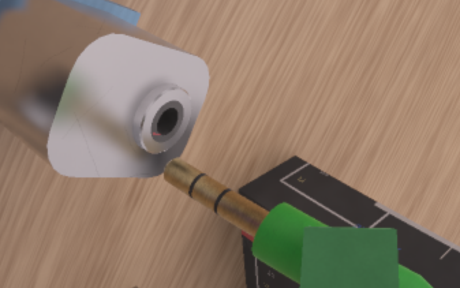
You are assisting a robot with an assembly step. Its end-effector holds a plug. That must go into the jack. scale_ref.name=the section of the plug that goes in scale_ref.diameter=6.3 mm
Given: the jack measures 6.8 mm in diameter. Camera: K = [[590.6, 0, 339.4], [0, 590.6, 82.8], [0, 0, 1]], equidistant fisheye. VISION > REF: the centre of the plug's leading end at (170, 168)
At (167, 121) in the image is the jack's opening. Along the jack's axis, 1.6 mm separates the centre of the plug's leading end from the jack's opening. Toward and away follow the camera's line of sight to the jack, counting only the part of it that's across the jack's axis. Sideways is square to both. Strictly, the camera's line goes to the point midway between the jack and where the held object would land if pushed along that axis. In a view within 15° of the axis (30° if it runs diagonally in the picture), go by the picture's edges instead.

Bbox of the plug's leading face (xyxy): [163, 159, 177, 176]
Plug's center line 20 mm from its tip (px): (235, 208)
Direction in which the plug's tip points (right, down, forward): [-0.84, -0.37, 0.40]
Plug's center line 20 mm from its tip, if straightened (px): (235, 208)
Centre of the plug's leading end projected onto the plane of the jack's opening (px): (165, 164)
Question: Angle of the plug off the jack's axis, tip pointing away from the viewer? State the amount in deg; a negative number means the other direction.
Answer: 0
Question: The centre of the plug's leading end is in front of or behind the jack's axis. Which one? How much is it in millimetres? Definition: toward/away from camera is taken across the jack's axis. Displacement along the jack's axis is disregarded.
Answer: 8 mm behind
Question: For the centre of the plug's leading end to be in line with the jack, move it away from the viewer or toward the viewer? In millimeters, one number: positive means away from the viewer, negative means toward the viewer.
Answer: -8
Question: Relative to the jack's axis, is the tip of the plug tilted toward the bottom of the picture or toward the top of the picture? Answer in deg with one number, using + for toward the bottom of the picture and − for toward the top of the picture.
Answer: 0
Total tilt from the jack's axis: 0°
